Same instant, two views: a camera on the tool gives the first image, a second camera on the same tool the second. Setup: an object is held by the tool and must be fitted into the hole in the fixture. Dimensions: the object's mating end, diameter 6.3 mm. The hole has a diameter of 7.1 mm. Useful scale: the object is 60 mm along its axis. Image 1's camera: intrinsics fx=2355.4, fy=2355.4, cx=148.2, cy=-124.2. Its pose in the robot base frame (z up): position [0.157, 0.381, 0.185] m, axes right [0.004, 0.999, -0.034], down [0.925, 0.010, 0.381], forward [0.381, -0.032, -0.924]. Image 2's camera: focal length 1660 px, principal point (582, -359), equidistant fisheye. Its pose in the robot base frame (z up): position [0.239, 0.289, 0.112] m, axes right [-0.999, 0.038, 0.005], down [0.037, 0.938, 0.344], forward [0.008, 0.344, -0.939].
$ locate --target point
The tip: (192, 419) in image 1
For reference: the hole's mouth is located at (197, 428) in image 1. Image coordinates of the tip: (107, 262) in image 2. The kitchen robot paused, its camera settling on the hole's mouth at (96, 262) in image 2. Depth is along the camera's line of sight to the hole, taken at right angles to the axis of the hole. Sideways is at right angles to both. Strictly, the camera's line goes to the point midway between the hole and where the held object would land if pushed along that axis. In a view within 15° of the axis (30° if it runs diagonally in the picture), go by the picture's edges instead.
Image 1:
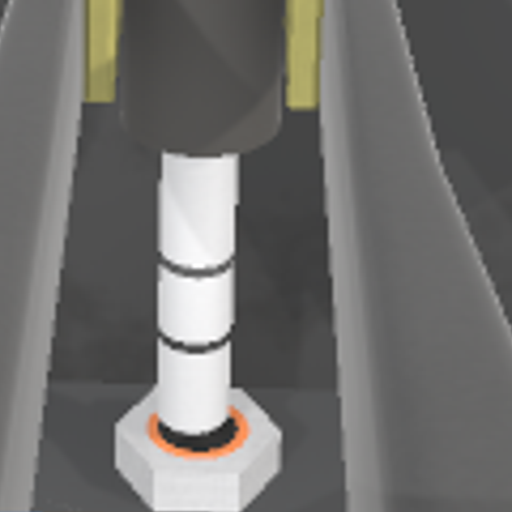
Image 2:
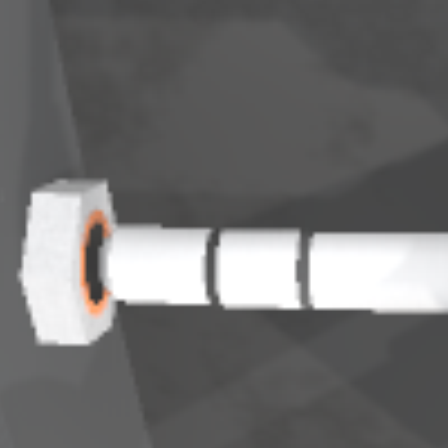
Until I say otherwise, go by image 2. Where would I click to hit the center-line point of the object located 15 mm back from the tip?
(285, 269)
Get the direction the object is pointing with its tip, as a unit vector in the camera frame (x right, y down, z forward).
[-1.00, 0.02, 0.00]
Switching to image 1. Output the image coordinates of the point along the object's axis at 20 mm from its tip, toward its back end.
(197, 222)
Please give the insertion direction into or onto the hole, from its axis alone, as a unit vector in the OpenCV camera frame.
[-0.02, 0.92, 0.38]
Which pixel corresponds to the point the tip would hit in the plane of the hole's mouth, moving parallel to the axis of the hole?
(191, 431)
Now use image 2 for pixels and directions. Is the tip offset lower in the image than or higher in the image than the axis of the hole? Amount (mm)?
0.1 mm higher
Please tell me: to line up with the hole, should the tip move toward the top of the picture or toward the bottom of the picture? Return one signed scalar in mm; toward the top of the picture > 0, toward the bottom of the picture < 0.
-0.1
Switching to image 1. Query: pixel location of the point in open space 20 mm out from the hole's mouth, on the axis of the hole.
(203, 232)
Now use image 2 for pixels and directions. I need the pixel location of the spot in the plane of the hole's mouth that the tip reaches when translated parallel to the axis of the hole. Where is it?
(94, 261)
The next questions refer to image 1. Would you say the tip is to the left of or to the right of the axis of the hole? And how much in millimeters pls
0.5 mm left
